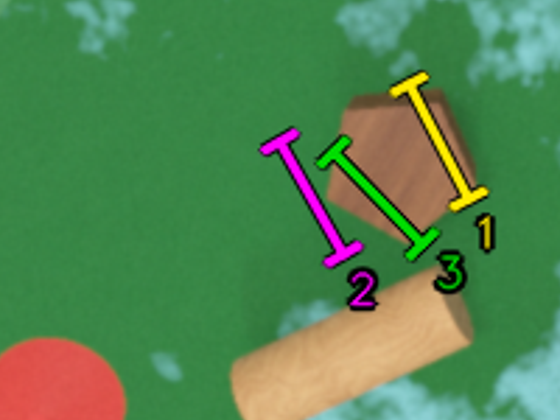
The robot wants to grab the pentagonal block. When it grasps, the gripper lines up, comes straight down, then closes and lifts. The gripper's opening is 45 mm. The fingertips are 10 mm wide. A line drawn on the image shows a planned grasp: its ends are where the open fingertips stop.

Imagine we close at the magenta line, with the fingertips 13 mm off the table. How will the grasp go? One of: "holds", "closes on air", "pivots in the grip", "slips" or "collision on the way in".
closes on air
